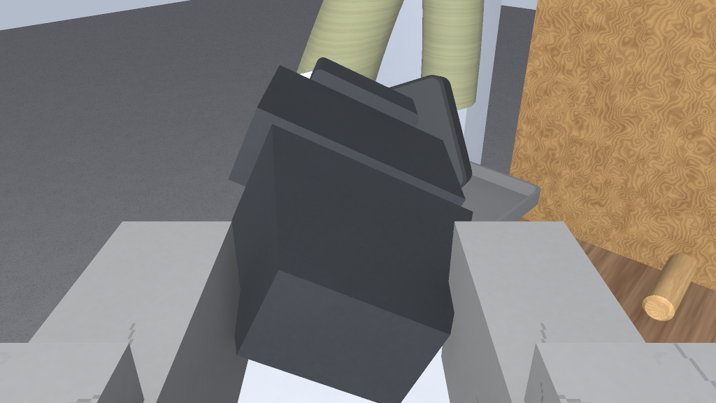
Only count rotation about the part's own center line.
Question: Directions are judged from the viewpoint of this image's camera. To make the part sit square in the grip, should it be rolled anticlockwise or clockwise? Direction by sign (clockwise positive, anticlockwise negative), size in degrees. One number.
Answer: -25
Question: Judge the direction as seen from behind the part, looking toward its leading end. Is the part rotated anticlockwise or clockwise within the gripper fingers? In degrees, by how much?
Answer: Clockwise, 25°
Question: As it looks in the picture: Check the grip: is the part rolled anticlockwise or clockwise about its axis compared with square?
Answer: Clockwise
